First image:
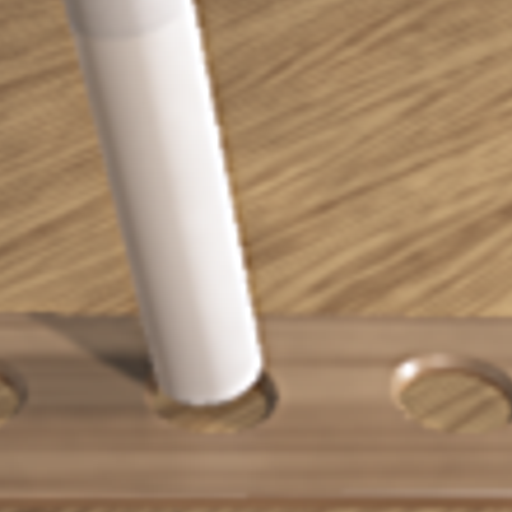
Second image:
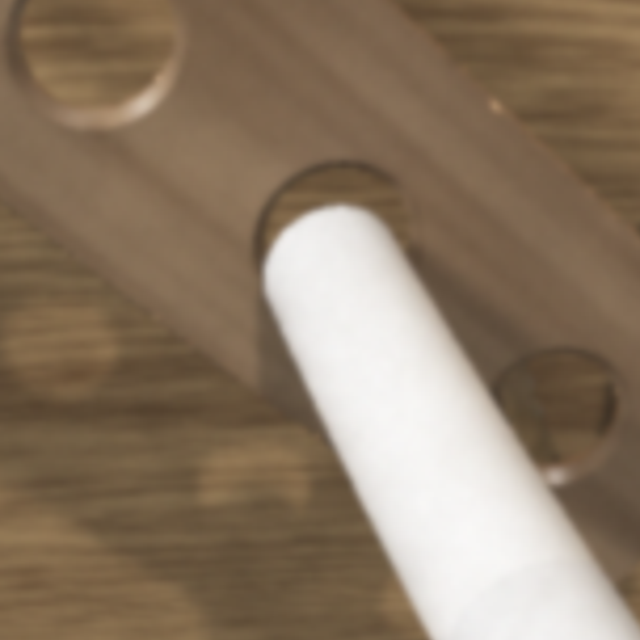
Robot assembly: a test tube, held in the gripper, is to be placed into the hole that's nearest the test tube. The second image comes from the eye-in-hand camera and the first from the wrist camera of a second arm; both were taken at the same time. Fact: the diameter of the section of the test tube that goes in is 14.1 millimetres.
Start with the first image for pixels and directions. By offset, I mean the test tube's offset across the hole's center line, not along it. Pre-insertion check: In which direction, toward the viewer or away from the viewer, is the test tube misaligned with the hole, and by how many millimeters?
Away from the viewer, 1.9 mm
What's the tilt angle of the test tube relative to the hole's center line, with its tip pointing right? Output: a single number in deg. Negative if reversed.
+12
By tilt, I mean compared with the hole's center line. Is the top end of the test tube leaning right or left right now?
Left
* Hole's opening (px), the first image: [210, 392]
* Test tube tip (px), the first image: [209, 373]
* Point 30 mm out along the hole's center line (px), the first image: [223, 196]
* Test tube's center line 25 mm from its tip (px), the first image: [176, 224]
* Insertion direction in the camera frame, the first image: [-0.06, 0.76, 0.64]
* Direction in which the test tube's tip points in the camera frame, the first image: [0.16, 0.70, 0.70]
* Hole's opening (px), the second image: [338, 243]
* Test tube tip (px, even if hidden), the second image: [328, 264]
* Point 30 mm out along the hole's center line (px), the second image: [361, 391]
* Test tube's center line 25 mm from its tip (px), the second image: [401, 402]
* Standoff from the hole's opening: 0.16 cm
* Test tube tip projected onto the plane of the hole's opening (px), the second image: [327, 257]
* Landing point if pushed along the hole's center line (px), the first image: [208, 383]
